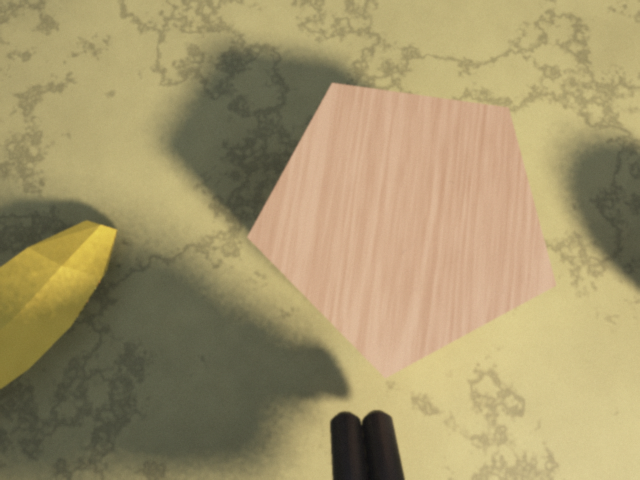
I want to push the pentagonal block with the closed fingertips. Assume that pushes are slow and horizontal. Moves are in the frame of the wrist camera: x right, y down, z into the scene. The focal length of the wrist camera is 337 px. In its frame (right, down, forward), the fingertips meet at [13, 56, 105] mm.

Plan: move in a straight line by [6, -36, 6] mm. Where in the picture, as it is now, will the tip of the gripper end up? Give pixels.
[376, 301]

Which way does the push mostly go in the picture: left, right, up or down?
up

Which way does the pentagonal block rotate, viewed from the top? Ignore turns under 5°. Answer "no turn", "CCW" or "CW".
no turn
